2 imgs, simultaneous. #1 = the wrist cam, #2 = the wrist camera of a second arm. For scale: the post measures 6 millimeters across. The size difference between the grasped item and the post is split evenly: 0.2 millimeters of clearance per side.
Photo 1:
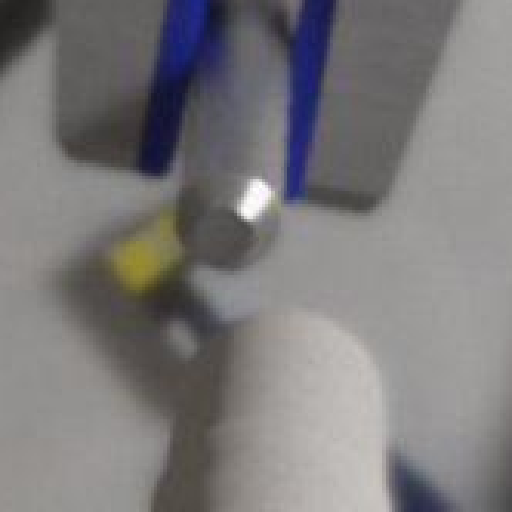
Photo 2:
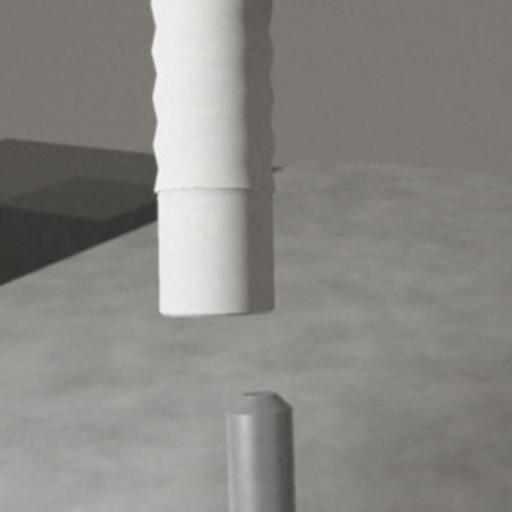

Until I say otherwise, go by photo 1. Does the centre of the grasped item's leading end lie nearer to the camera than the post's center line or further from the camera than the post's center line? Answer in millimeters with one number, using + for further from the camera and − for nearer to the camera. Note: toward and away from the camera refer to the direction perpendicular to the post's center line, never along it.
5.8
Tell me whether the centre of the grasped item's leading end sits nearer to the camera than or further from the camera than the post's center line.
Further
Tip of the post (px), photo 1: (225, 234)
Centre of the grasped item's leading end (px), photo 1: (280, 402)
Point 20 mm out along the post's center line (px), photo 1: (205, 427)
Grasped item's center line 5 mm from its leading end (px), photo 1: (276, 452)
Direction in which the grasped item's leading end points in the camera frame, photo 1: [0.01, -0.24, 0.97]
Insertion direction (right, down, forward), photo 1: [-0.01, -0.25, 0.97]
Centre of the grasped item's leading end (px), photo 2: (217, 313)
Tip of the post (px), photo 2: (259, 393)
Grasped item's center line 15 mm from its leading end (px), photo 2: (215, 156)
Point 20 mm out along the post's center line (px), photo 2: (250, 171)
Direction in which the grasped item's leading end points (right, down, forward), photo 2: [0.02, 1.00, 0.00]
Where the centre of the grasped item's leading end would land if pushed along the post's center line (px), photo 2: (220, 387)
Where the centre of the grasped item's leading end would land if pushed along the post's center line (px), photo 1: (283, 335)
